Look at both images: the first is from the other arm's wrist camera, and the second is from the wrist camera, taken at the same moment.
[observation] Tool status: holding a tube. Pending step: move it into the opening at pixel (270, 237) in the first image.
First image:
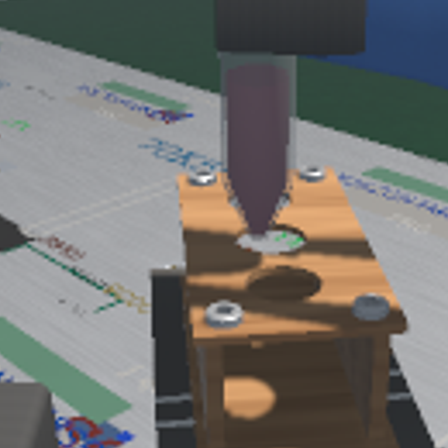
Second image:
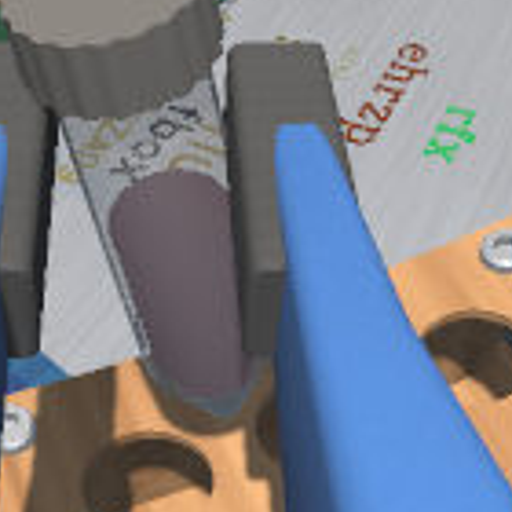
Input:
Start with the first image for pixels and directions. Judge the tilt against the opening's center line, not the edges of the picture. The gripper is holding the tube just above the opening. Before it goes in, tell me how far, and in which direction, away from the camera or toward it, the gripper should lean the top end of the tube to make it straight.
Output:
6 degrees, away from the camera

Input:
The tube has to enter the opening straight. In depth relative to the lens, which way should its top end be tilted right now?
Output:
Away from the lens

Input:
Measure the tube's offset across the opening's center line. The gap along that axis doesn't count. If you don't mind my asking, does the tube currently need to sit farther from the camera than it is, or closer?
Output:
farther

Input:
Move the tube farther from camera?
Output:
Yes

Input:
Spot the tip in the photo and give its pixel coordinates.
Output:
[258, 236]

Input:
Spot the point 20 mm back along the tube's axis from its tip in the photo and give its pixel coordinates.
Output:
[257, 141]

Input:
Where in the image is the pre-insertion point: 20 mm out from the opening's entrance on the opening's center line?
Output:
[270, 143]

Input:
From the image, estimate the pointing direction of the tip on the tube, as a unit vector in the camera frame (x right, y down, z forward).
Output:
[0.00, 0.92, 0.40]

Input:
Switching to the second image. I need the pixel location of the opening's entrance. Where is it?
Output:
[318, 421]

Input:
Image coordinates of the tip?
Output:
[226, 406]

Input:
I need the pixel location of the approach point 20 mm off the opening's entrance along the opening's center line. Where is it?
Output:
[319, 315]

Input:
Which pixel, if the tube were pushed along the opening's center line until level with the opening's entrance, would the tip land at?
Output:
[228, 428]

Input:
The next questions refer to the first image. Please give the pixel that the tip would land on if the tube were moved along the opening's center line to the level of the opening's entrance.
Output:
[258, 258]

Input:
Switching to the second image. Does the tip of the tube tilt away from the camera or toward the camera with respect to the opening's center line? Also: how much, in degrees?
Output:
1° away
